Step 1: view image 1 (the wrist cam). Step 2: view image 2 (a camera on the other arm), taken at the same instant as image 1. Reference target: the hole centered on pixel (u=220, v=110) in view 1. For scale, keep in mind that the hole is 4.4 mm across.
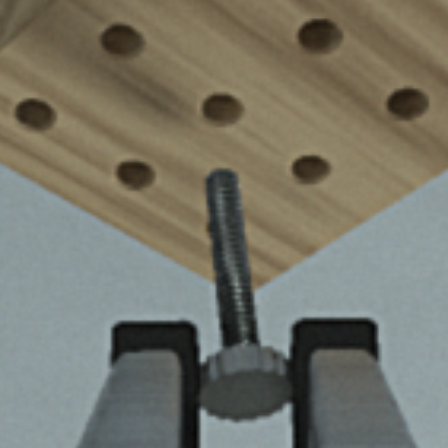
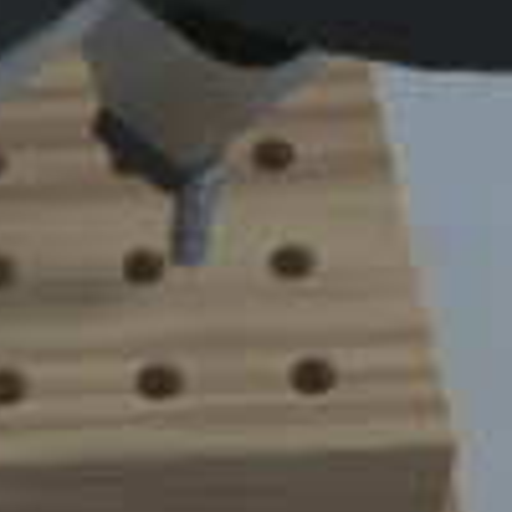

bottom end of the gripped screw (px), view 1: (221, 178)
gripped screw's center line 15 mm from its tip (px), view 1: (233, 285)
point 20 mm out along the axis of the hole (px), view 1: (227, 249)
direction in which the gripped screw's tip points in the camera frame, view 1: [-0.09, -0.74, 0.66]
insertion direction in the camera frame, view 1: [-0.04, -0.75, 0.66]
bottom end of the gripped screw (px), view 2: (187, 255)
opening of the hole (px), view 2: (140, 264)
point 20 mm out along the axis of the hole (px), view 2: (153, 119)
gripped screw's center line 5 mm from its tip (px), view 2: (192, 218)
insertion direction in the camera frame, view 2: [-0.02, 0.66, 0.75]
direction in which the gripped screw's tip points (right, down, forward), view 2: [-0.06, 0.69, 0.72]
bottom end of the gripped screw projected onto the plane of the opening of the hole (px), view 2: (182, 293)
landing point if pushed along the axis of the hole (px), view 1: (219, 143)

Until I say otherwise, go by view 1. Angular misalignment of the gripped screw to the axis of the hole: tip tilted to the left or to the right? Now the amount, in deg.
3° left

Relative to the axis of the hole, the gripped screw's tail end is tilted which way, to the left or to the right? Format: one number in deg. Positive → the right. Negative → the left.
3

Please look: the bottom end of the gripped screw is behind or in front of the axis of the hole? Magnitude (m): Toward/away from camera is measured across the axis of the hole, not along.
0.0054 m behind

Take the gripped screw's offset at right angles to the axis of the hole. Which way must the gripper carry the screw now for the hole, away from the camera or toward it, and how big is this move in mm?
Toward the camera, 5.4 mm.

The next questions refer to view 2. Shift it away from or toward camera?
Away

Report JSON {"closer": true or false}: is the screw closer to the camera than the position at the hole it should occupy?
{"closer": true}
